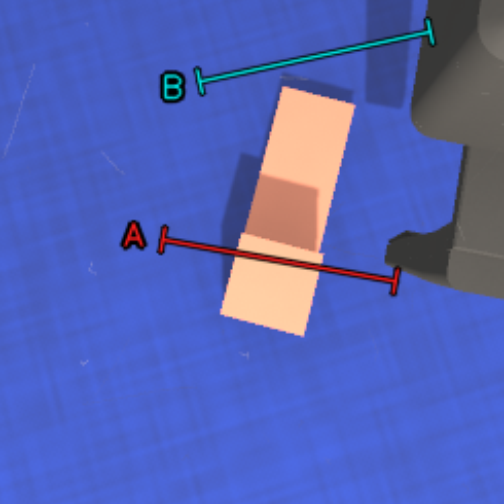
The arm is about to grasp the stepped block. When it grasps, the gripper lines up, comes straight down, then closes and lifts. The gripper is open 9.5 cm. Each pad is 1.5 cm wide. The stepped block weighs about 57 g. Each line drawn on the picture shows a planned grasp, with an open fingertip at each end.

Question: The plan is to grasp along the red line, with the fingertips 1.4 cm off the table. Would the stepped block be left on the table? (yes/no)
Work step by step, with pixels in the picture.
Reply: Open fingertips: [162, 239] and [395, 281]
Way in: clear.
The fingers overlap it by 3.1 cm from their tips.
Width at the pads: 3.1 cm
Once gripped, the pads press on it head-on.
Weight: about 57 g
Center of mass: [280, 247], 0.4 cm horizontally from the middle of where it's gripped
The pads can hold that.
Answer: no
